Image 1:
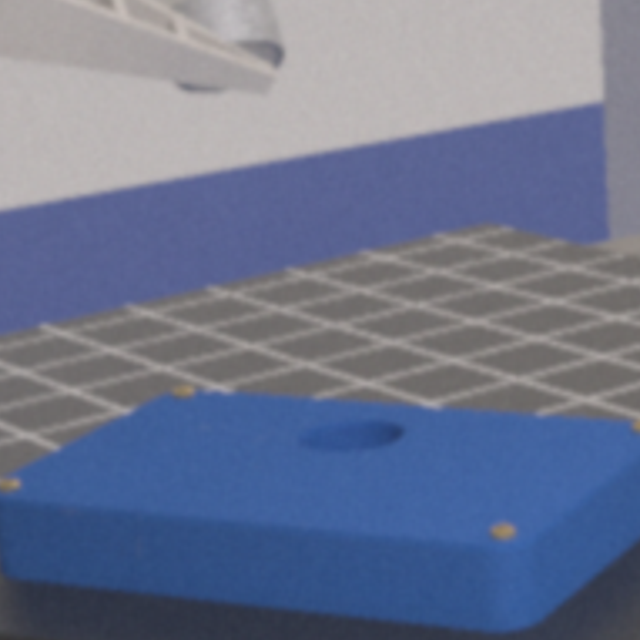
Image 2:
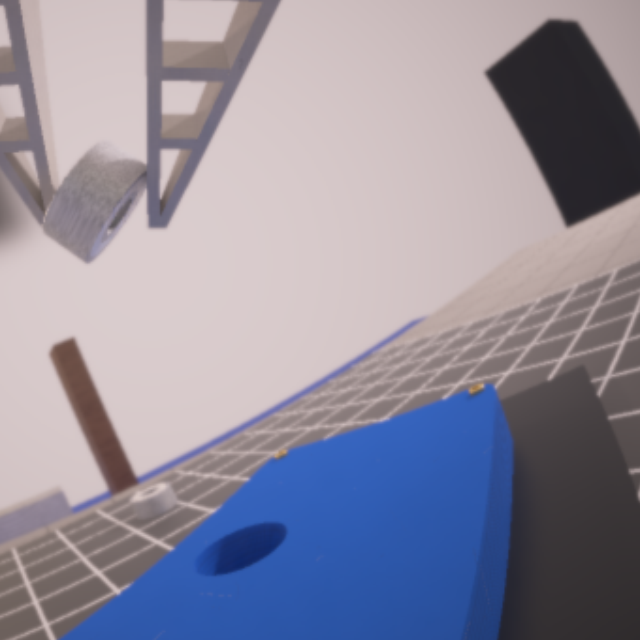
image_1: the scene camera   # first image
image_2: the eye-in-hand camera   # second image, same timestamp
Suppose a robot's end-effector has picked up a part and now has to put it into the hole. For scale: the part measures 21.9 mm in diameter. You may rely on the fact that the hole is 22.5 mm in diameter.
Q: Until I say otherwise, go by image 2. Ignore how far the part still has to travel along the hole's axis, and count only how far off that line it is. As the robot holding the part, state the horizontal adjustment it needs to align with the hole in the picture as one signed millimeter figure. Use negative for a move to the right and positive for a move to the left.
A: +5.3 mm
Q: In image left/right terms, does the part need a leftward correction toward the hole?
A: Yes
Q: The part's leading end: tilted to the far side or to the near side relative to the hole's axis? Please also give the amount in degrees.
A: Far side, 5°
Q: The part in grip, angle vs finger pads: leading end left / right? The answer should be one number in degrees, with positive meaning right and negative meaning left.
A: 55
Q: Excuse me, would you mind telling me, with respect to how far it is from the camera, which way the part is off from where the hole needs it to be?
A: Too near the camera
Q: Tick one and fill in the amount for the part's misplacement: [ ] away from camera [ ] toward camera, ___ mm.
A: Toward camera, 17.3 mm
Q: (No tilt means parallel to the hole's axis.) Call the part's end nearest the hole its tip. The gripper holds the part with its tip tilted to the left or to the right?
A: The tip is tilted to the right.
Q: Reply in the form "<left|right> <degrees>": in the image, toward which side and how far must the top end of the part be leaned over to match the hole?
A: right 31
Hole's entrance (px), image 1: (351, 435)
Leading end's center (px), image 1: (229, 66)
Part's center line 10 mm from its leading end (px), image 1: (215, 14)
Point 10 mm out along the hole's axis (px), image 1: (346, 387)
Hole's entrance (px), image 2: (240, 547)
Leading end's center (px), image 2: (119, 216)
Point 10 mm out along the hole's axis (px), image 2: (222, 511)
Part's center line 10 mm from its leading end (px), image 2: (77, 187)
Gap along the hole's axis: 74.1 mm
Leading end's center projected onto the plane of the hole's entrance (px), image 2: (277, 567)
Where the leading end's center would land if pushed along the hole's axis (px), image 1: (273, 453)
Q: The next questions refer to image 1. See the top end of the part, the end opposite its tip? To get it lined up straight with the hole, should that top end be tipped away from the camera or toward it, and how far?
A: Toward the camera, 30 degrees.
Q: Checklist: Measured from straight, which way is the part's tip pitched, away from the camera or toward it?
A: The tip is pitched 30° toward the camera.
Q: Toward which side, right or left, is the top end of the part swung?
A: left
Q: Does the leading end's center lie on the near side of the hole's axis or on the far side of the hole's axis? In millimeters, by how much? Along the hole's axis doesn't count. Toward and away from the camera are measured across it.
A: Near side, 7.8 mm
